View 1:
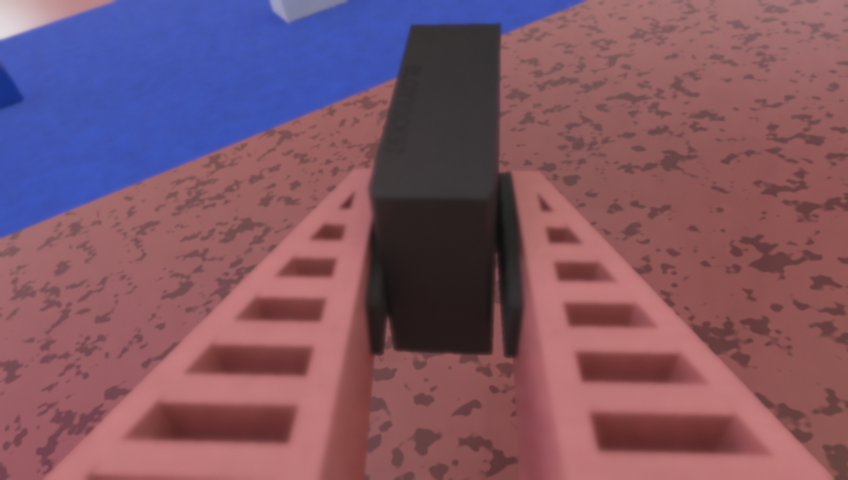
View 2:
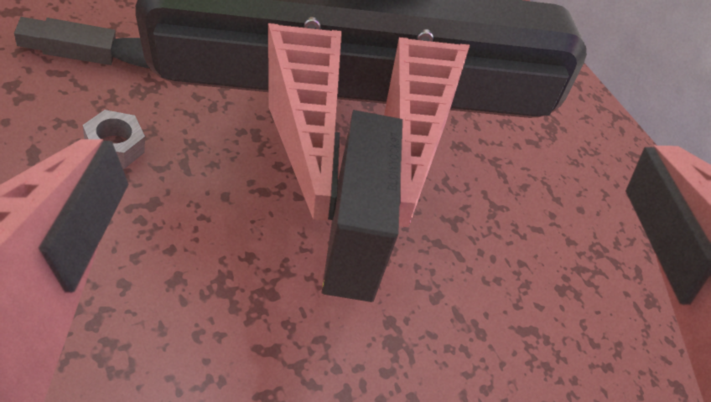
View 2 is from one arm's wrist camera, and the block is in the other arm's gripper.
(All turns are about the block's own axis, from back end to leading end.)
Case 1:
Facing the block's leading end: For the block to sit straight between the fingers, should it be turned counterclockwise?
yes
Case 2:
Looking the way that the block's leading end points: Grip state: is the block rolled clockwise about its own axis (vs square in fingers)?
no
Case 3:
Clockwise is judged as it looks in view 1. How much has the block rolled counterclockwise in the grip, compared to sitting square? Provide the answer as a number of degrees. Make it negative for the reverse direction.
3
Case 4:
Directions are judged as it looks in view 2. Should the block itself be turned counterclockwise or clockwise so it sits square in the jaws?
counterclockwise
